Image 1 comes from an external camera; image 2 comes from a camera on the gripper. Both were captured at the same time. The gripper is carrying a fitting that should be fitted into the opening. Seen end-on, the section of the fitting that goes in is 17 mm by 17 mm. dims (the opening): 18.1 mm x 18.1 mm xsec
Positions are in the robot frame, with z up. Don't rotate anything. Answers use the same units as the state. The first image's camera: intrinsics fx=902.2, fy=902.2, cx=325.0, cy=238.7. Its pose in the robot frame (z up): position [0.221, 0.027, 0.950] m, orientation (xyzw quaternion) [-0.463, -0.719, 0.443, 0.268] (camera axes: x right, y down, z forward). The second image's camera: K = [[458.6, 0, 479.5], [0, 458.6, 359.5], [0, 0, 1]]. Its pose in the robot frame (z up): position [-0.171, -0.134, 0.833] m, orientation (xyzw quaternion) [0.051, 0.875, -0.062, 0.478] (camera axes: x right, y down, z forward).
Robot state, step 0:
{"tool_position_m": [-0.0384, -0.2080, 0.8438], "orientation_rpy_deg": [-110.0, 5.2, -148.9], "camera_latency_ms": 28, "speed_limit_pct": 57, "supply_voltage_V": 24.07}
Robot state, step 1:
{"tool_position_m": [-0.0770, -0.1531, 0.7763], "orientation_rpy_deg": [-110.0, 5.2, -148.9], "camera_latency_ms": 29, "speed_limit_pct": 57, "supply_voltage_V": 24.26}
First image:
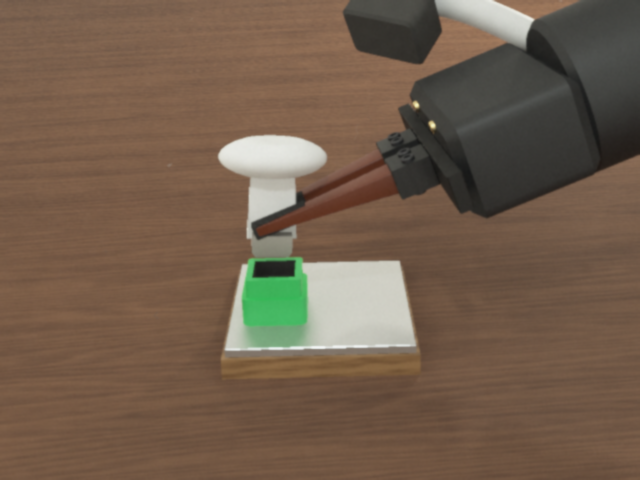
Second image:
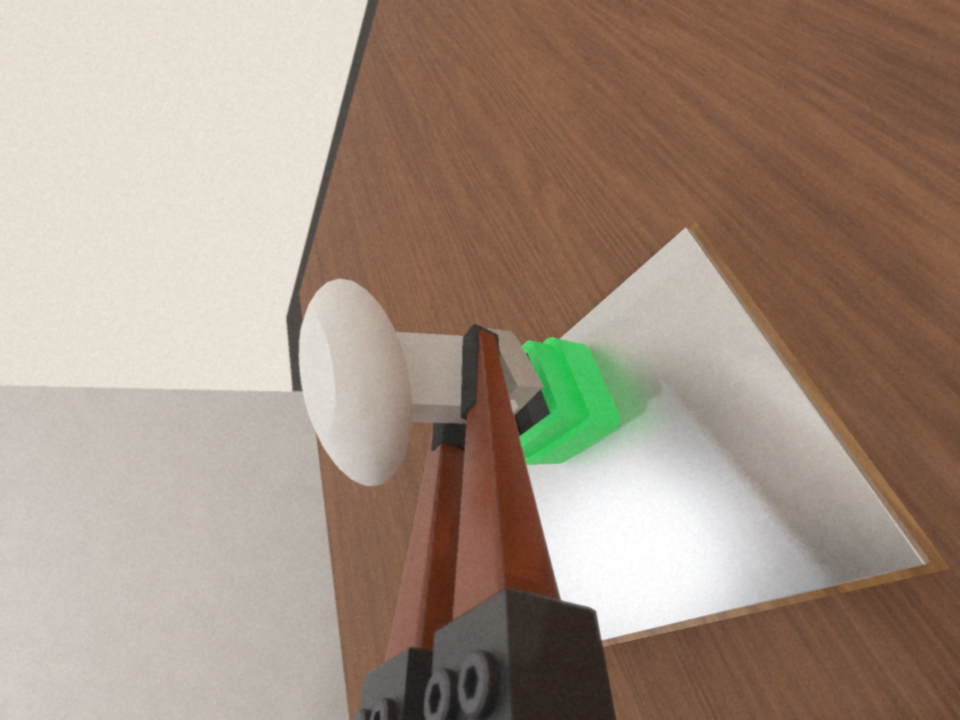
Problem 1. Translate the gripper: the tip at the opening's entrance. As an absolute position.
[-0.0712, -0.1487, 0.7713]

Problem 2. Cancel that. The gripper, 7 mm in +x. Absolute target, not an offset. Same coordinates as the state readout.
[-0.0700, -0.1531, 0.7763]
